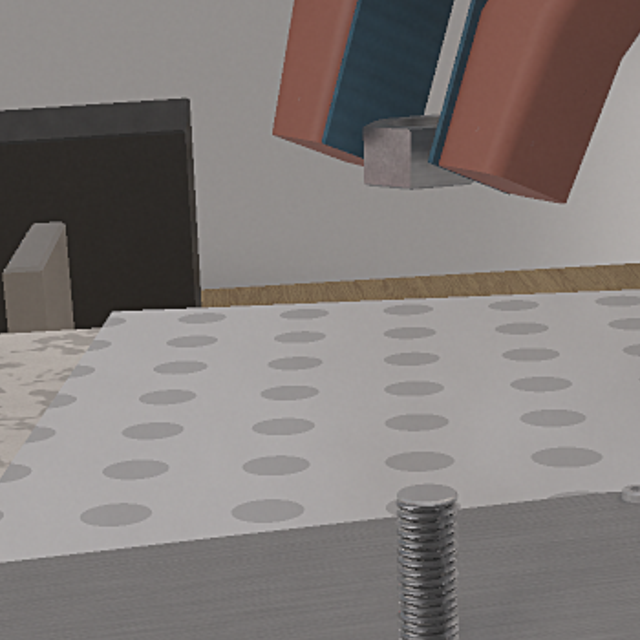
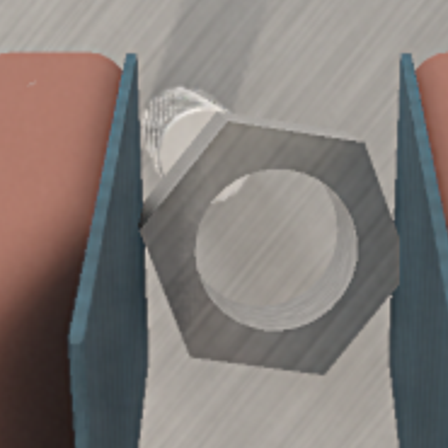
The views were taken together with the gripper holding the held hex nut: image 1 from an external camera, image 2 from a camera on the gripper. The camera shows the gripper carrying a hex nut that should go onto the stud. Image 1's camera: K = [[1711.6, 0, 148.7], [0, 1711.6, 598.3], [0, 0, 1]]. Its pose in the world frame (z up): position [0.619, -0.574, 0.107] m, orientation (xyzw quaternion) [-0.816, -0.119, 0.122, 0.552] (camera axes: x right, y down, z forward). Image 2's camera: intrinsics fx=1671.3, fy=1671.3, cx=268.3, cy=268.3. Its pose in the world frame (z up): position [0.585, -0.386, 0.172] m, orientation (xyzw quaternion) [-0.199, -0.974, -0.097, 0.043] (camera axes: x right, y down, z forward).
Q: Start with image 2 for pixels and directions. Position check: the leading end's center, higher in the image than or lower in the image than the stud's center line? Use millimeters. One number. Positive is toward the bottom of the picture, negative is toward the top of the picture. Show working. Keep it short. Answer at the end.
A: Leading end at (262, 231), stud at (205, 155)
Gap along the axis ≈ 38.8 mm
Pushed straight on, it lands at (205, 158)
Its miss has a component of 2.2 px toward the bottom of the picture
Scale that way ≈ 12.45 px/mm
Offset = 2.2 / 12.45 = 0.2 mm
So: 0.2
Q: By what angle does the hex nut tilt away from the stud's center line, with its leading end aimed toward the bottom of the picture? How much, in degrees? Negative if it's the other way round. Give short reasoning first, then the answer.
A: Leading end at (262, 231)
10 mm back along its center line: (284, 260)
If it were straight, that would be at (285, 260)
The difference has a component of 0.0 px toward the top of the picture
At about 19.15 px/mm, that's 0.0 / 19.15 = 0.0 mm
Its rear end leans asin(0.0 / 10) = 0° that way
So: 0
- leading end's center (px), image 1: (424, 180)
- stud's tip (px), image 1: (426, 492)
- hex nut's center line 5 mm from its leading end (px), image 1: (424, 137)
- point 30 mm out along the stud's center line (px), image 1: (424, 255)
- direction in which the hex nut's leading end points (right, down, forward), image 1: [0.07, 0.93, 0.36]
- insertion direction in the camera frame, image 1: [0.07, 0.93, 0.36]
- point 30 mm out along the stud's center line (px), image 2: (245, 207)
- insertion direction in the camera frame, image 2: [-0.12, -0.17, 0.98]
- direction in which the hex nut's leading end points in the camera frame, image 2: [-0.12, -0.17, 0.98]
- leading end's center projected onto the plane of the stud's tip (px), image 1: (427, 492)
